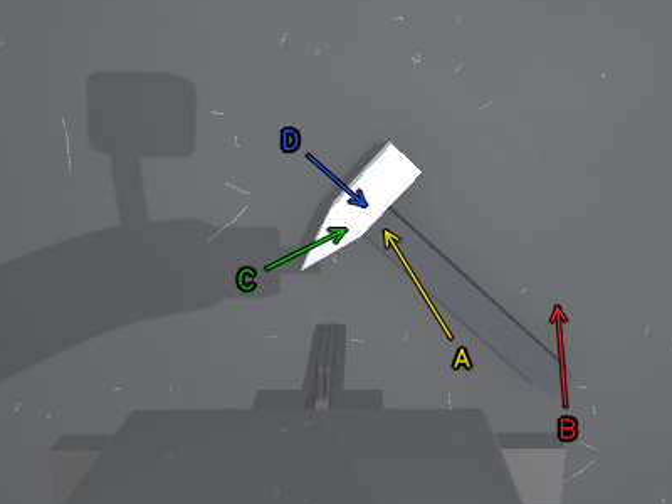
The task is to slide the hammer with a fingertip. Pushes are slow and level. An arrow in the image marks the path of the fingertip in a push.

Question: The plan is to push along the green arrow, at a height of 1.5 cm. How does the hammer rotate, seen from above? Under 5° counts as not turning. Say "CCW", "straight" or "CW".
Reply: CCW
